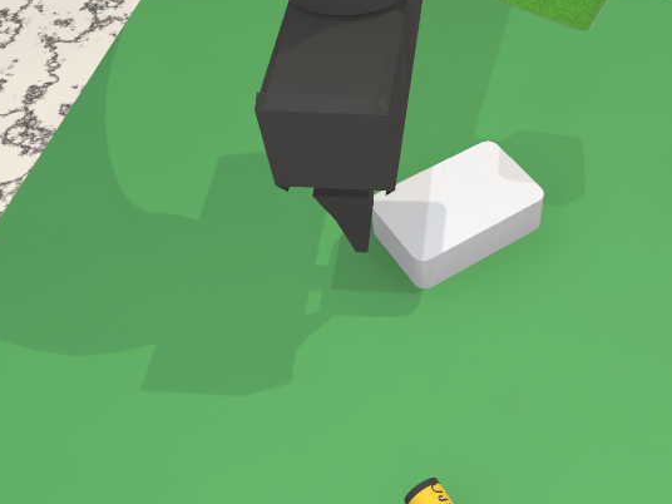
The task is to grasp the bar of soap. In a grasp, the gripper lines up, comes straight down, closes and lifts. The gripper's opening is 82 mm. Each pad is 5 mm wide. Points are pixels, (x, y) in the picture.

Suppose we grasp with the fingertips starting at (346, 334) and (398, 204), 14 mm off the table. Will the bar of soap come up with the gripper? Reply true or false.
false
